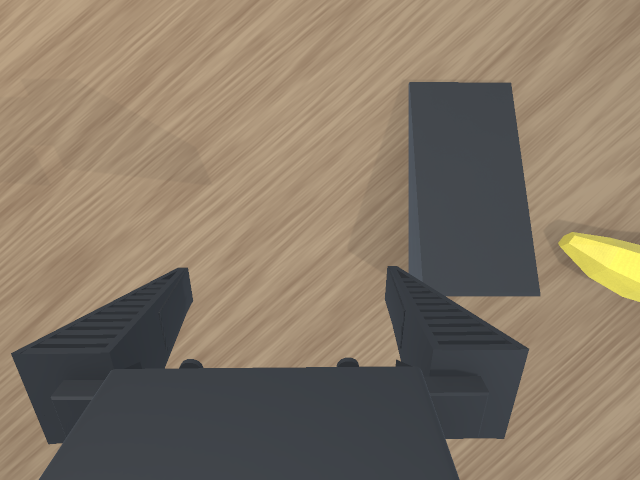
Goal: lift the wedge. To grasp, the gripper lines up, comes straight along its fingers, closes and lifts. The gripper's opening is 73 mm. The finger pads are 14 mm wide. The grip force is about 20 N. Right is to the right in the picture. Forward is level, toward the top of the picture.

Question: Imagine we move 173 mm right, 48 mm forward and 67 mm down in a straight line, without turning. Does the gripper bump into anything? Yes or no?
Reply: Yes
